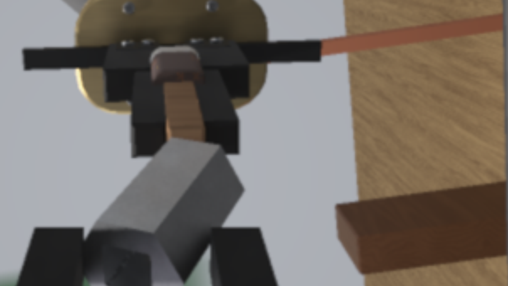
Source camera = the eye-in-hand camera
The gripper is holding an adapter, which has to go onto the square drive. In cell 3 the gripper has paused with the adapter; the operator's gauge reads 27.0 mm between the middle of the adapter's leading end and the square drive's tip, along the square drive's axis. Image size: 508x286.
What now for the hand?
Tilt the adapter's tail end 25.5° right and 7.2° toward the camera, pivoting on its leading end. Shift the adapter 1 mm left. Then push it straight on.
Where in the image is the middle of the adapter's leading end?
(196, 180)
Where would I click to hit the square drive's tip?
(186, 144)
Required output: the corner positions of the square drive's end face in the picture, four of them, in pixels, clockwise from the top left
(170, 129), (202, 128), (202, 159), (171, 160)
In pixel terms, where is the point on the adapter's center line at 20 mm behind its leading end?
(160, 227)
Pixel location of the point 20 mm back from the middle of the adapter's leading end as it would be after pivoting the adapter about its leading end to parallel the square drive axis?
(202, 213)
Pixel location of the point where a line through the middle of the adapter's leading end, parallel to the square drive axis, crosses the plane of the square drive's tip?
(190, 145)
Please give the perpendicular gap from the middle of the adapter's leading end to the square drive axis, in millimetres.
1
